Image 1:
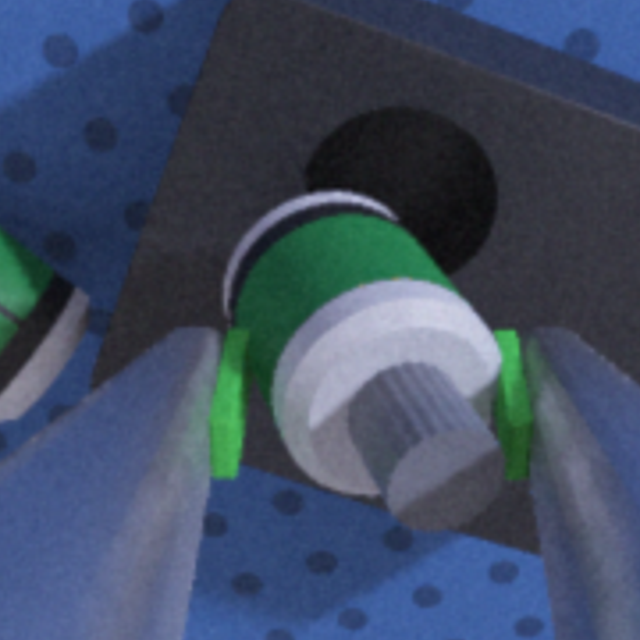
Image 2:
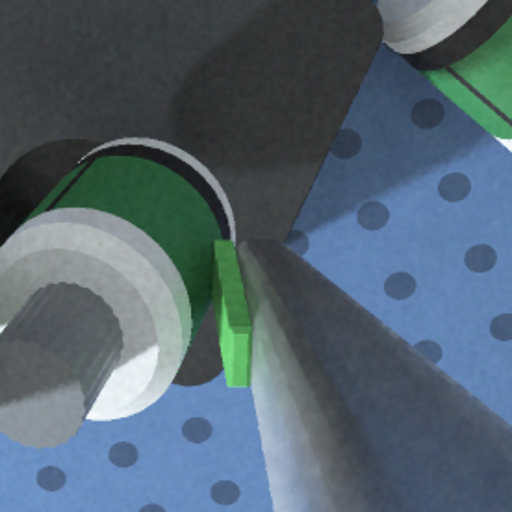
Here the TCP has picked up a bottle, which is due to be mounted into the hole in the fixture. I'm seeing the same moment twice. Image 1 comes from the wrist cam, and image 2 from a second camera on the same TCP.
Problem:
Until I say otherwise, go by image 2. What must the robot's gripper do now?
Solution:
Swing the bottle's rear end 18 deg right and 3 deg away from the camera, pivoting on its leading end. Move the bottle 9.8 mm left and 5.3 mm away from the camera. Then push it straight in.
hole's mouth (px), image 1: [398, 201]
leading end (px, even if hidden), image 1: [316, 276]
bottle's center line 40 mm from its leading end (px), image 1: [441, 471]
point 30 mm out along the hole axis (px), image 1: [404, 316]
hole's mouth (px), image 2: [76, 219]
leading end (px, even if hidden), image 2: [150, 216]
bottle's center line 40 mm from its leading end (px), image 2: [35, 385]
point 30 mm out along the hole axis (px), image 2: [71, 344]
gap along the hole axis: 9.6 mm
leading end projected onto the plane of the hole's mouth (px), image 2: [147, 183]
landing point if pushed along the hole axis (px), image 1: [319, 242]

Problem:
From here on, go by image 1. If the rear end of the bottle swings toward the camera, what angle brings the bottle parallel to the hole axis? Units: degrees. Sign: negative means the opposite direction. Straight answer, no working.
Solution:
2

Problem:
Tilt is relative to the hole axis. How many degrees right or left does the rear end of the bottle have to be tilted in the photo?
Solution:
19° left.

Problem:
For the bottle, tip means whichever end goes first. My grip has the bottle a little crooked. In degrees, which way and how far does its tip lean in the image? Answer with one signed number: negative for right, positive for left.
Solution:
19°
